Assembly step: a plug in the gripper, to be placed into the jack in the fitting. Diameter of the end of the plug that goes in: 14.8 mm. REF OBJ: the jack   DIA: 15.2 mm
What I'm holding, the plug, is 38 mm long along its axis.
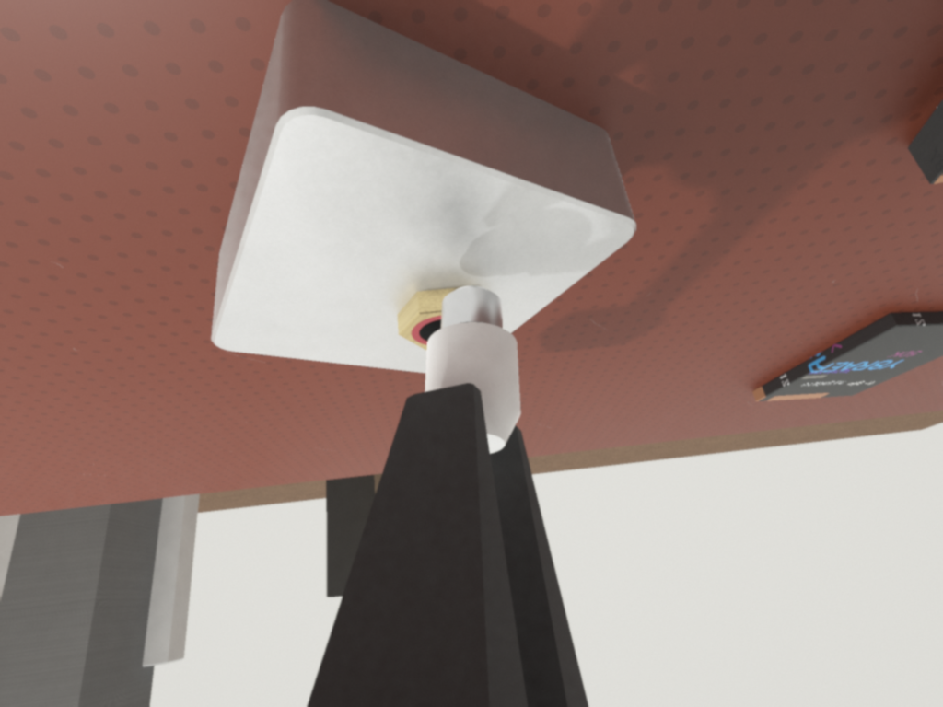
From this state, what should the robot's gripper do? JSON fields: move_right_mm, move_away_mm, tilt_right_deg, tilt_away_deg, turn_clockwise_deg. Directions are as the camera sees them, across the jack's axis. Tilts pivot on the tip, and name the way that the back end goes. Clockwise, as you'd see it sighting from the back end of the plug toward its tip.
{"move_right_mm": -8.0, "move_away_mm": 20.6, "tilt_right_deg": 6, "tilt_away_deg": 5, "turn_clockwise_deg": 0}
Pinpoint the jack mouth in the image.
[445, 331]
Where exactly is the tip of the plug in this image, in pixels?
[471, 298]
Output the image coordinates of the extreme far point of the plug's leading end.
[472, 310]
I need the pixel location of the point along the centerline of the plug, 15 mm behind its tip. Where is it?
[472, 350]
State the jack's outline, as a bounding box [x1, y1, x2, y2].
[418, 318, 471, 343]
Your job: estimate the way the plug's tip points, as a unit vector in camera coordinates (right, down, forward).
[0.00, -0.87, 0.50]
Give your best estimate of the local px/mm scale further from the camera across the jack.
1.6
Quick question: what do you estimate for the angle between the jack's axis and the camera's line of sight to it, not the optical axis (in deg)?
63 degrees
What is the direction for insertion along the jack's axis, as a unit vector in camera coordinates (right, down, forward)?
[-0.12, -0.90, 0.41]
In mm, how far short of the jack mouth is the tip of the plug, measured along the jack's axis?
2 mm
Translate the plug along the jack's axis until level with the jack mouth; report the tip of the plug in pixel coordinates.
[470, 290]
